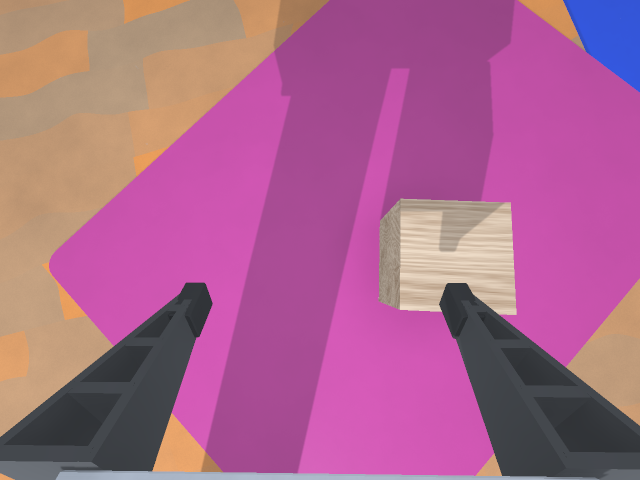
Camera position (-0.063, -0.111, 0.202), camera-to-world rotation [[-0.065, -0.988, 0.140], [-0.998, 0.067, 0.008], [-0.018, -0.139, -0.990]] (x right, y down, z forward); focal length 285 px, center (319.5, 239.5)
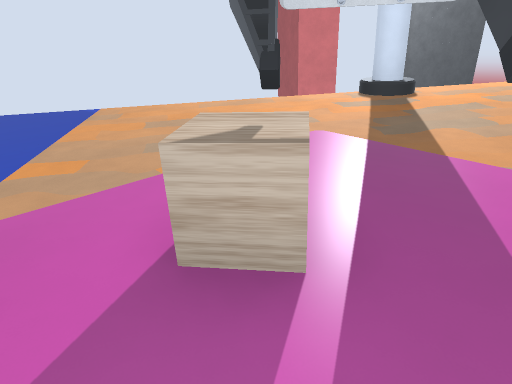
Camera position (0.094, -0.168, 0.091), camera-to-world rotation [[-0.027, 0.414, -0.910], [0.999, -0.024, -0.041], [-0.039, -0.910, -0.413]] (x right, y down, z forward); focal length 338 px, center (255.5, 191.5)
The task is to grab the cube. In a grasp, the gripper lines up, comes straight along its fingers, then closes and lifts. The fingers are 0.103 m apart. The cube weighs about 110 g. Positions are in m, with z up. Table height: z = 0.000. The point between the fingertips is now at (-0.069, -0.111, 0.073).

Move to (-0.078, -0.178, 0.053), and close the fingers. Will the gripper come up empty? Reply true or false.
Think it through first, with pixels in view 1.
Open fingertips: (357, 300) and (561, 301)
Their height above the table: 0.053 m
Way in: clear.
The fingers overlap it by 0.007 m from their tips.
Width at the pads: 0.056 m
Once gripped, the pads press on it head-on.
Weight: about 110 g
Center of mass: (435, 259)
The pads can hold that.
Answer: false
